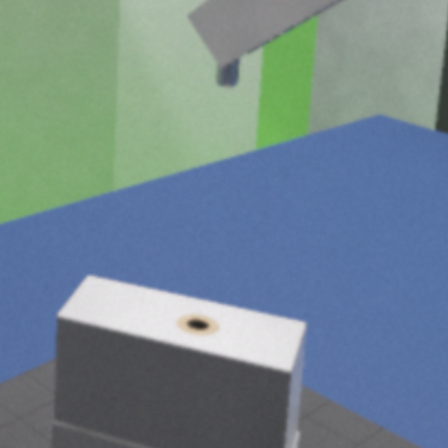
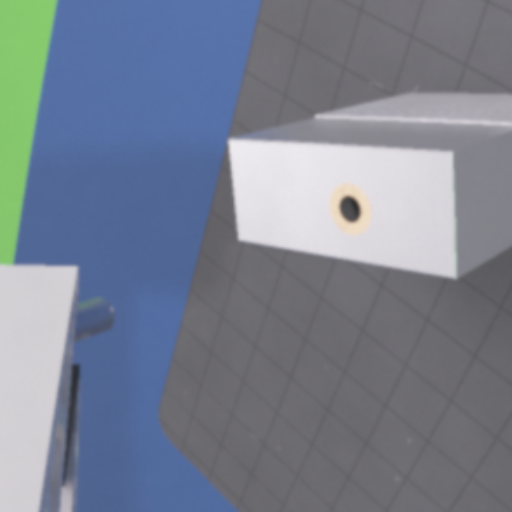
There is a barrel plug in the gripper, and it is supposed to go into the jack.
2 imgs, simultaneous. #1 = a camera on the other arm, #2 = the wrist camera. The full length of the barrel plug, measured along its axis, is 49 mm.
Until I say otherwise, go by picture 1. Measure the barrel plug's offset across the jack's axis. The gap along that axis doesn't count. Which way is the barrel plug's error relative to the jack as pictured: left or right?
Right
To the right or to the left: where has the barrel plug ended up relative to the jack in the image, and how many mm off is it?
To the right, 3 mm
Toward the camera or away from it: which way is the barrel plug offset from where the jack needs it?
Toward
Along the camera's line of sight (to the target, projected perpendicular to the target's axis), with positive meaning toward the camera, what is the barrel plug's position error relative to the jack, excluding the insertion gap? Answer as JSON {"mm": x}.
{"mm": 1}
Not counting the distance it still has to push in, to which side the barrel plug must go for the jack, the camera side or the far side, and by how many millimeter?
To the far side, 1 mm.
